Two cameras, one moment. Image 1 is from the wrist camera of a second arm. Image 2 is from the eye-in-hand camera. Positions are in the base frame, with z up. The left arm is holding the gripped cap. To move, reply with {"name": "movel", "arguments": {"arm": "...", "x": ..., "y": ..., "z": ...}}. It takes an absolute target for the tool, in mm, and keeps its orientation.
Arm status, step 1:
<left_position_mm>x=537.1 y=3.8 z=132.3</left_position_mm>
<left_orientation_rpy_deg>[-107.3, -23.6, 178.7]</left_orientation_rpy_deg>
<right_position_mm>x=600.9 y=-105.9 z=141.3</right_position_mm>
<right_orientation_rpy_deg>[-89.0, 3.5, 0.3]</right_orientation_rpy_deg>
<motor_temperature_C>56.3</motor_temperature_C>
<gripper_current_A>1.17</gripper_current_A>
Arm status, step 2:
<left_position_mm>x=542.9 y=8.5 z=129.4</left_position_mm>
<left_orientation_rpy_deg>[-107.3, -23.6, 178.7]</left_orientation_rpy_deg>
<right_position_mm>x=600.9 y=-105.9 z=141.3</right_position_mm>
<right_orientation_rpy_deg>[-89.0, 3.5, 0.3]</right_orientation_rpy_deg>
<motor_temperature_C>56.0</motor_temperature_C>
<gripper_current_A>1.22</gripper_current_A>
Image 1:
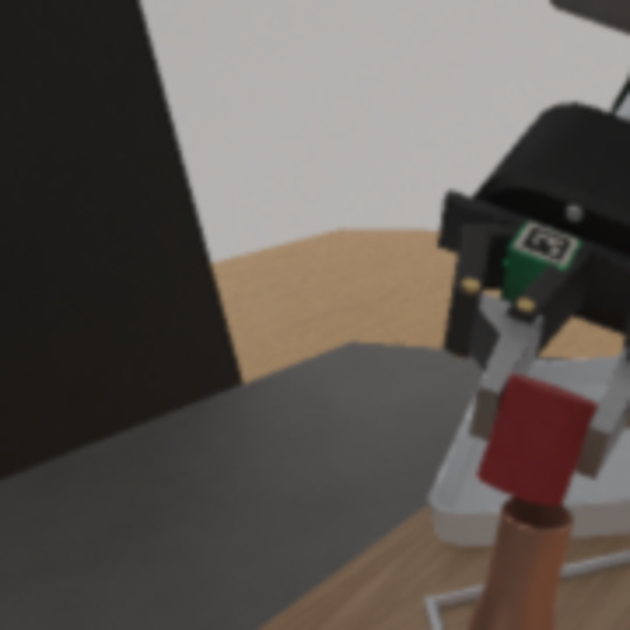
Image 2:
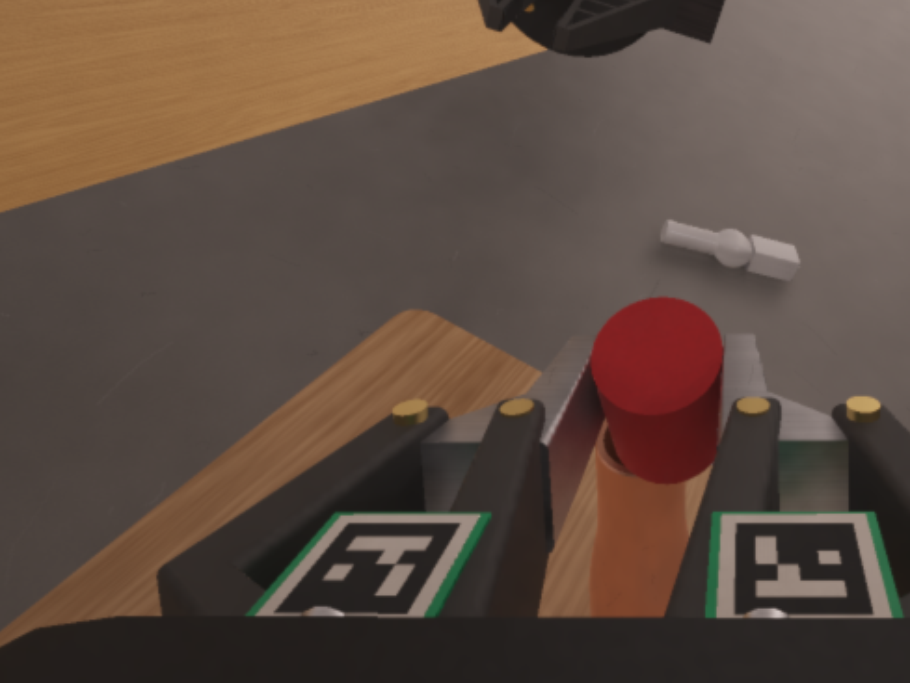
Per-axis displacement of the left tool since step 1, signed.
x=5.8 y=4.7 z=-2.9

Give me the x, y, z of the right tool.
x=600.9 y=-105.9 z=141.3

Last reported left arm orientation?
[-107.3, -23.6, 178.7]
